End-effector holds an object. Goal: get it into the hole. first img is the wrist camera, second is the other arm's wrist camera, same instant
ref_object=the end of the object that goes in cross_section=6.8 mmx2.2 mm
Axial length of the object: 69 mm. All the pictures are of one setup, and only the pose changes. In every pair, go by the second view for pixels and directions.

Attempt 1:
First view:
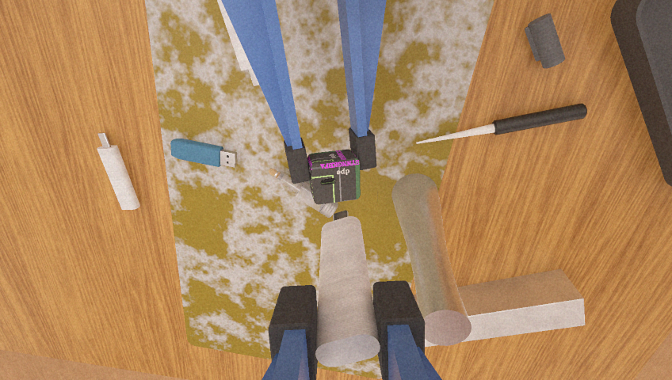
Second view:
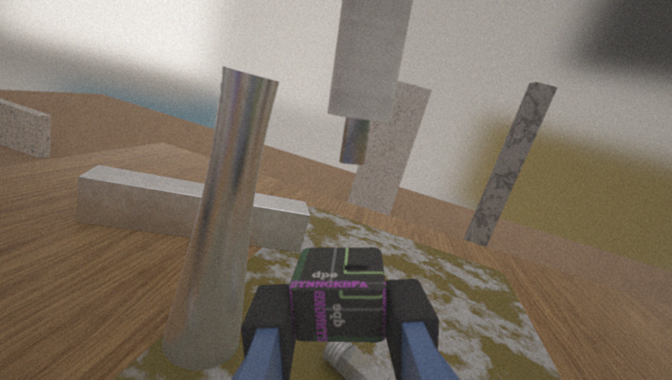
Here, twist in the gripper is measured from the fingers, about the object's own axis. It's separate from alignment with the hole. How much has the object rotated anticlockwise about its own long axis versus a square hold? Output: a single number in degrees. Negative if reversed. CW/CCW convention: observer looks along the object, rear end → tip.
16
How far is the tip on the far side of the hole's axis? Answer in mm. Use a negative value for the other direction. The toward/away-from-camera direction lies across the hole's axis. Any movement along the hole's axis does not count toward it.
3.1
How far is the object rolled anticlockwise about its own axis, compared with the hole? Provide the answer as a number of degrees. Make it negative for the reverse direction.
16
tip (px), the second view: (351, 163)
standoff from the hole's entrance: 28.5 mm

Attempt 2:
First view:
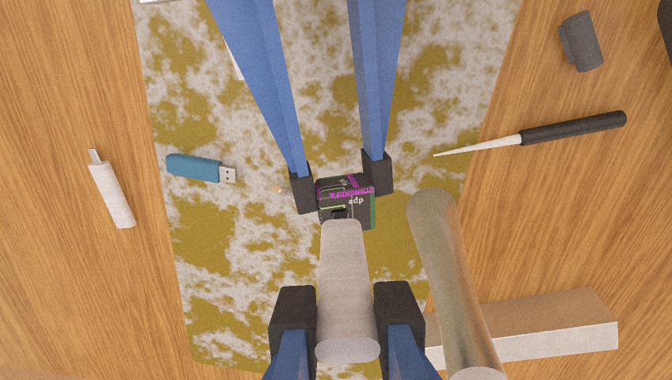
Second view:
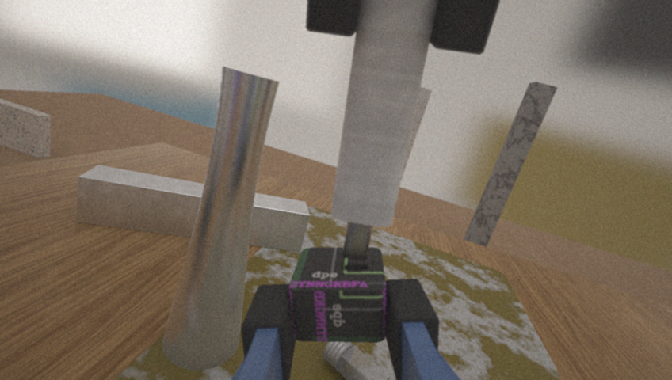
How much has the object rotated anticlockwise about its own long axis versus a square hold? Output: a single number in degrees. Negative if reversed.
0
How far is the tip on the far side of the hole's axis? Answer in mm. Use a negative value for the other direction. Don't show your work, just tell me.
-1.3
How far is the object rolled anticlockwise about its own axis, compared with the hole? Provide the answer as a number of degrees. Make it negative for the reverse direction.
-1
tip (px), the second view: (354, 257)
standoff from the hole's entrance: 3.5 mm

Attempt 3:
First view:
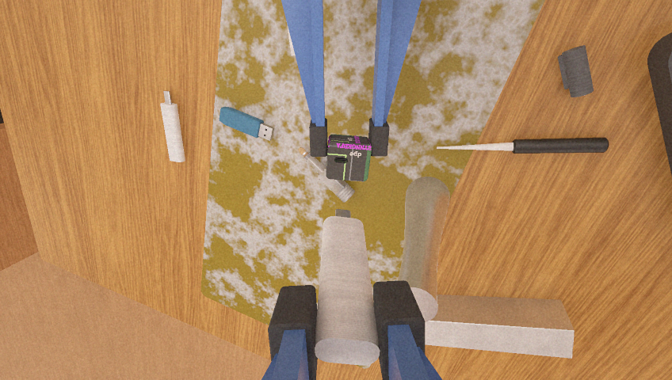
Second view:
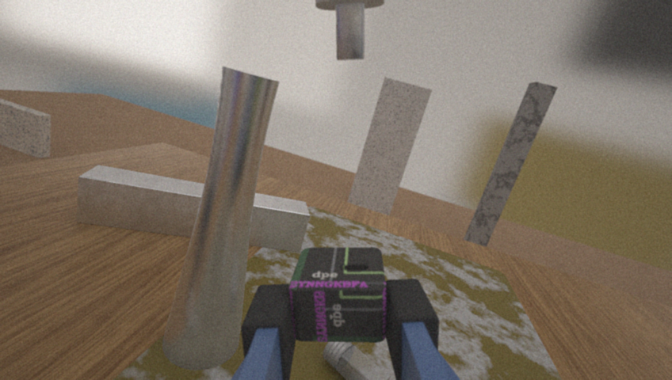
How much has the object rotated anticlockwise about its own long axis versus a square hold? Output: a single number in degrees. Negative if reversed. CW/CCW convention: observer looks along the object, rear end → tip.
-11
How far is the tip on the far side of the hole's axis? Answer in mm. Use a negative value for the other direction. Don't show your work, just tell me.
4.0
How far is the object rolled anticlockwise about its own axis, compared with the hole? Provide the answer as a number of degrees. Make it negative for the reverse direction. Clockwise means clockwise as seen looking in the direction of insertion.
-3
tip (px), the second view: (350, 59)
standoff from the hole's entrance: 53.9 mm

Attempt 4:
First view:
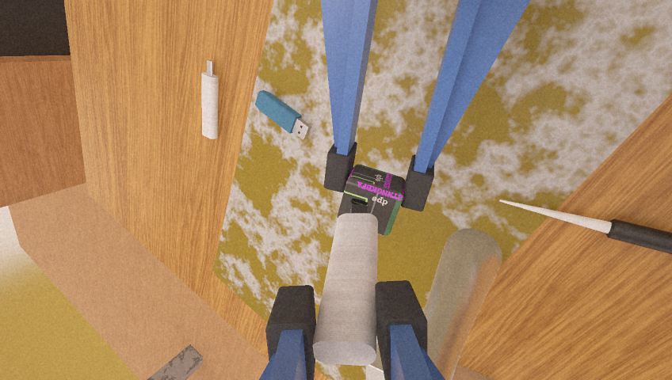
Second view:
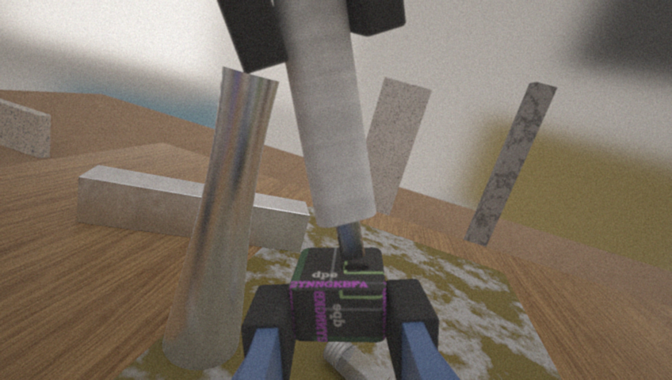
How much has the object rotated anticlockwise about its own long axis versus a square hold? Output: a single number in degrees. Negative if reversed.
2
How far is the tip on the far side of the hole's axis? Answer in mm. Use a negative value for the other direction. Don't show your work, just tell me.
0.0
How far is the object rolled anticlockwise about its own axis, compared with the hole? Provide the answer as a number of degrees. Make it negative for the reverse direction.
17
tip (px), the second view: (353, 257)
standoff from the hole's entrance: 2.8 mm

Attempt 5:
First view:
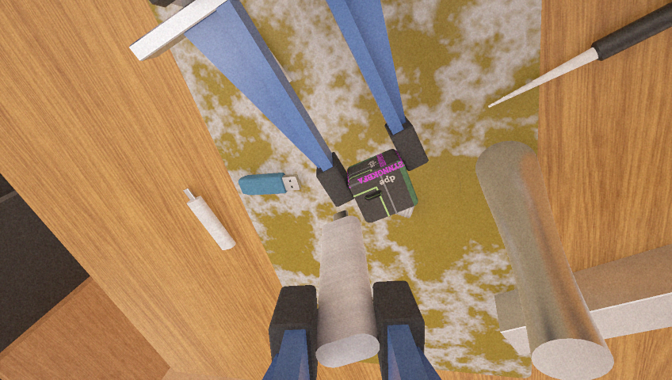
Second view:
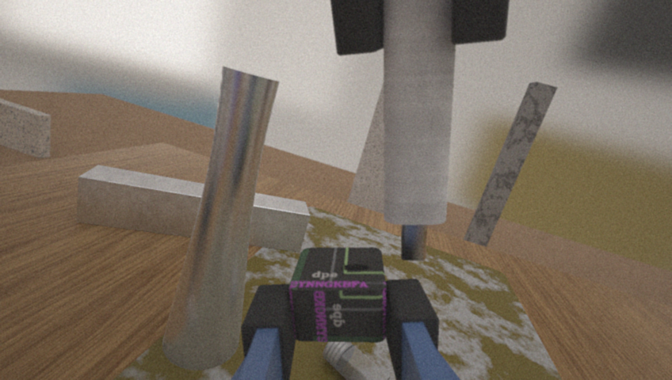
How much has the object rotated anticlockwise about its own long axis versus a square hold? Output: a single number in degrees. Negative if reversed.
19
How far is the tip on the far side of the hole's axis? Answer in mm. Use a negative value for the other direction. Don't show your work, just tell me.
2.4
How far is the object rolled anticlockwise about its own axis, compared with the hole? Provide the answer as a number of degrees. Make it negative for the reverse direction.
-2
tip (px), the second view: (413, 258)
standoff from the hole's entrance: 1.7 mm

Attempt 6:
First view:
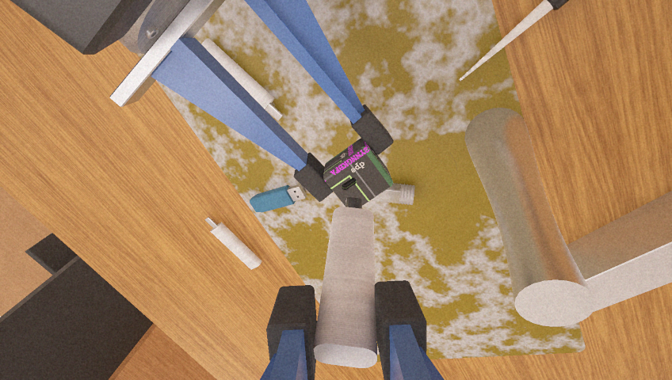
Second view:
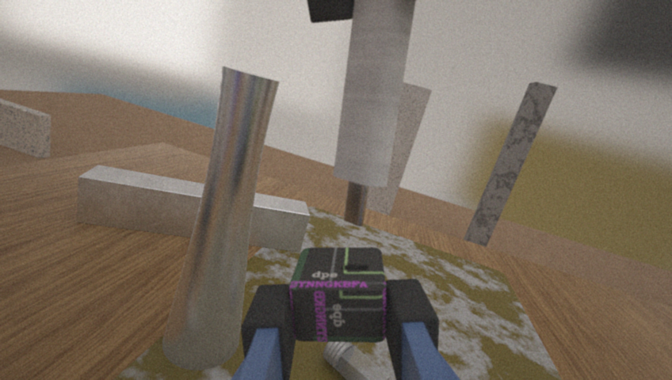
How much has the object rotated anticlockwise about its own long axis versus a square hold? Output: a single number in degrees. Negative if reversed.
-8
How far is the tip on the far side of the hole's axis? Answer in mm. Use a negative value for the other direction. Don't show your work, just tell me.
2.8
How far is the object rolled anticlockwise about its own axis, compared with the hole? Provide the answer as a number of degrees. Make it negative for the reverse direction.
-42
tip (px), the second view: (353, 222)
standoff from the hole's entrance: 12.0 mm
